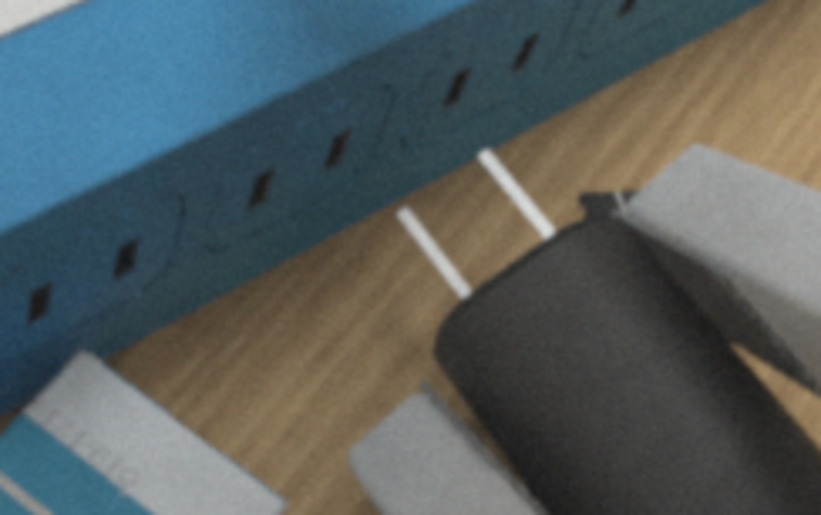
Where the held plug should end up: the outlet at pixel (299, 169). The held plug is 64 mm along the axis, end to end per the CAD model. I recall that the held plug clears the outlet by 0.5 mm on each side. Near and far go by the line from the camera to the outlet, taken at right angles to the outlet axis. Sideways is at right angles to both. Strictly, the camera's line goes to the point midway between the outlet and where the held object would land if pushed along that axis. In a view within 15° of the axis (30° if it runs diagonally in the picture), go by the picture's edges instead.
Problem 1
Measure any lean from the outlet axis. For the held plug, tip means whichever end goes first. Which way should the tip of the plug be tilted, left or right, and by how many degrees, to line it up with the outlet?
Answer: Left, 4 degrees

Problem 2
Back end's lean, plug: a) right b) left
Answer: b

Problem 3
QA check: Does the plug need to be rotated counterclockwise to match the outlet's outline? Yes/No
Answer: No

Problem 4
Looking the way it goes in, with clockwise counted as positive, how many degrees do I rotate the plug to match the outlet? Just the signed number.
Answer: +31

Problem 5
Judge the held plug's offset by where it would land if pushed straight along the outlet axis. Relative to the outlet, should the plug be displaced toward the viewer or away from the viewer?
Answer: Toward the viewer

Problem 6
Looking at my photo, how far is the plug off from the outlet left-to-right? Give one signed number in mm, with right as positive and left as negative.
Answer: +12.5 mm
